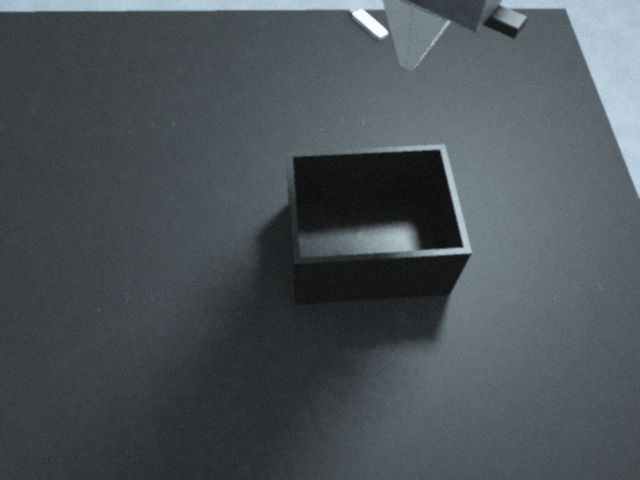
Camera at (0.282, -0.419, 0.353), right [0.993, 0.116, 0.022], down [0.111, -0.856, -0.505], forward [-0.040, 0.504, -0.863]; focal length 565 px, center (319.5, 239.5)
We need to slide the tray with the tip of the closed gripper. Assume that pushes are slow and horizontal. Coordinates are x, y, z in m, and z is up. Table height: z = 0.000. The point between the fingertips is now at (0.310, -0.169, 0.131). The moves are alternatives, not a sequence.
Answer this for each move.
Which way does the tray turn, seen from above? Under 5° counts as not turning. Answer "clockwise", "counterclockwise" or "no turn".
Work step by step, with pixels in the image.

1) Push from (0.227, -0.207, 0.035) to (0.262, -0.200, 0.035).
Center of mass: (369, 229)
Path: (265, 200) to (317, 198)
Looking along the push, its line passes 0.020 m left of the center of mass.
Pushing on the left turns it clockwise.
Answer: clockwise

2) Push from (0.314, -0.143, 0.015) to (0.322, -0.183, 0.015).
Center of mass: (369, 229)
Path: (393, 158) to (402, 203)
Looking along the push, its line passes 0.028 m left of the center of mass.
Pushing on the left turns it clockwise.
Answer: clockwise
